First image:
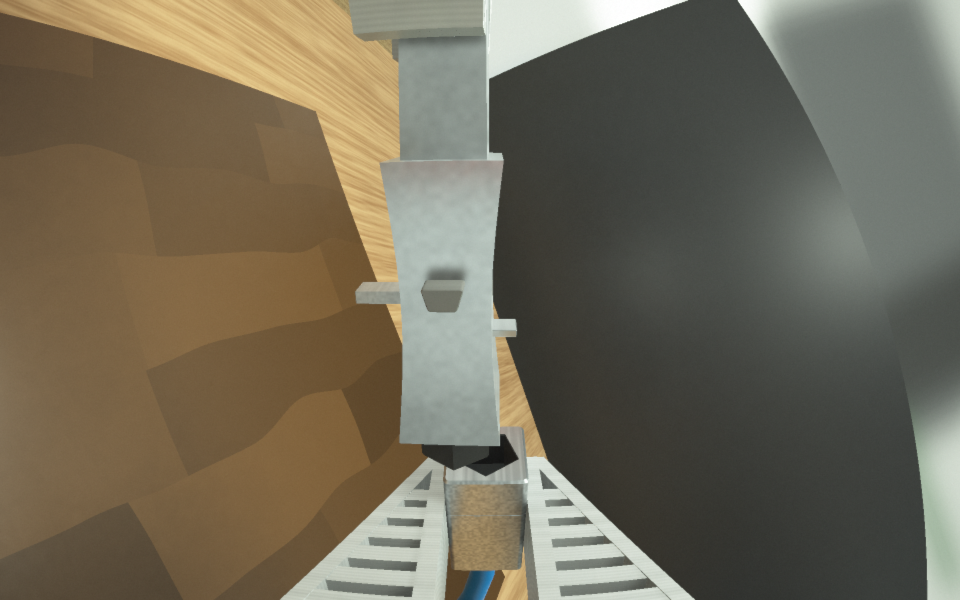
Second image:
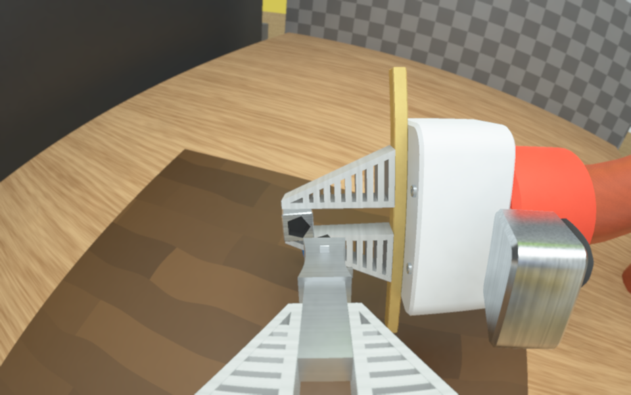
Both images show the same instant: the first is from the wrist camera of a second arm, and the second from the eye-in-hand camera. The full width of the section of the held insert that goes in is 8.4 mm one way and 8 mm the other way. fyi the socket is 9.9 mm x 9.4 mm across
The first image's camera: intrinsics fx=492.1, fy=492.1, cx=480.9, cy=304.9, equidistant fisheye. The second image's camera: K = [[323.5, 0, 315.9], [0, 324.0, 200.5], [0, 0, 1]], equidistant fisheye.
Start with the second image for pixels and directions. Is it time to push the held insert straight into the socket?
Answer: Not yet. Tilt the held insert's back end 6° right, pivoting on its tip. Move the held insert 9.7 mm left and 4.7 mm towards the camera. Then push it straight in.
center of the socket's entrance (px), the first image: (485, 452)
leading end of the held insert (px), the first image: (456, 450)
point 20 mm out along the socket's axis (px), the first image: (485, 342)
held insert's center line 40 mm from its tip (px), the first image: (448, 118)
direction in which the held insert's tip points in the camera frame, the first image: [0.00, 0.94, 0.35]
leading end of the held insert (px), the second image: (324, 243)
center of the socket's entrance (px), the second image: (298, 227)
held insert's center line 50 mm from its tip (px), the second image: (325, 320)
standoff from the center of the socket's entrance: 9.8 mm
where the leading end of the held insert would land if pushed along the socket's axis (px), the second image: (322, 233)
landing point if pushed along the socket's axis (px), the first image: (459, 499)
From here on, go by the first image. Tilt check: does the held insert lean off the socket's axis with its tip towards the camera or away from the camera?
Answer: towards
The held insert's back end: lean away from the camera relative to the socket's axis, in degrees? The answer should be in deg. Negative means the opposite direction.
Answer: 6
